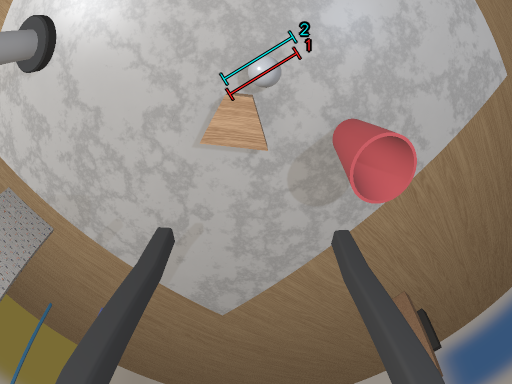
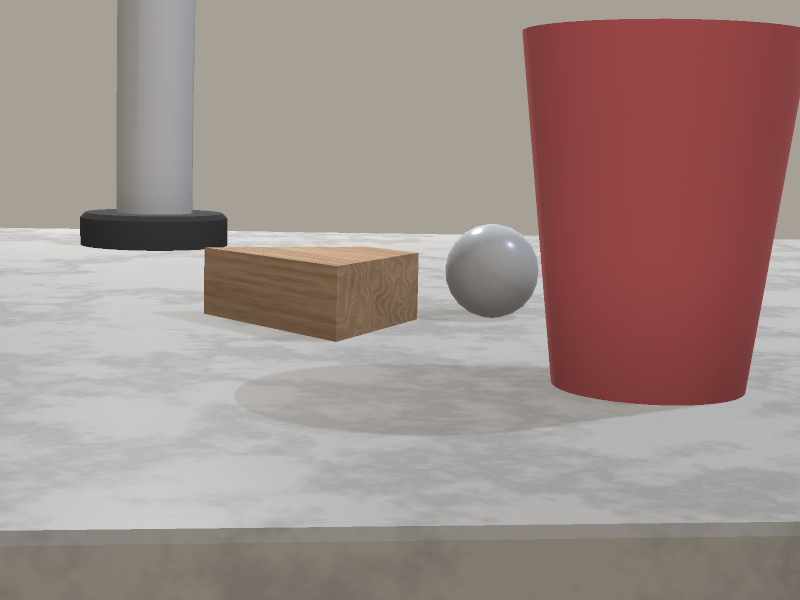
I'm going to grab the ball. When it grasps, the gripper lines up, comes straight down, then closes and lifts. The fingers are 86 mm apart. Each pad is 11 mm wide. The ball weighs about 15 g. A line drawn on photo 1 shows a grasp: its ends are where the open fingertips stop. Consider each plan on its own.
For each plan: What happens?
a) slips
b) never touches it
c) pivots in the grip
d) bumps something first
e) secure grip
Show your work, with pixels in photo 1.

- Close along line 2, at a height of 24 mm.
Open fingertips: [224, 79] and [292, 36]
Way in: clear.
The fingers overlap it by 7 mm from their tips.
They meet a corner or a slope.
That's too steep for friction to hold.
Answer: a

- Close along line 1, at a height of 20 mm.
Open fingertips: [229, 94] and [296, 53]
Way in: a finger hits the trapezoidal block at [225, 94].
Answer: d
